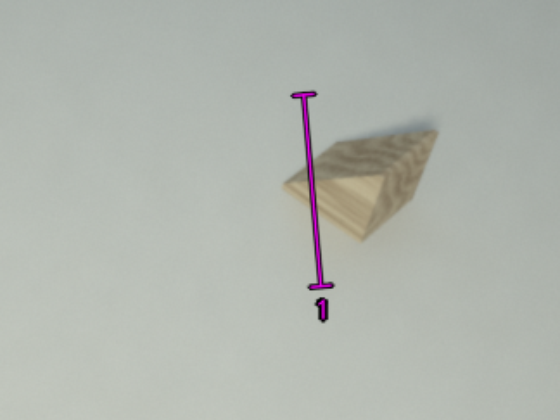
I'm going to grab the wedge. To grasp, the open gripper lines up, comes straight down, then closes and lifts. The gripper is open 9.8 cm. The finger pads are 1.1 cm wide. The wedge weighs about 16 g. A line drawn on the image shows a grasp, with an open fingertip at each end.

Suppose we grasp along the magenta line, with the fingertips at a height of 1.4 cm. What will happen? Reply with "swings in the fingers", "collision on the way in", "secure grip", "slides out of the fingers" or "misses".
slides out of the fingers
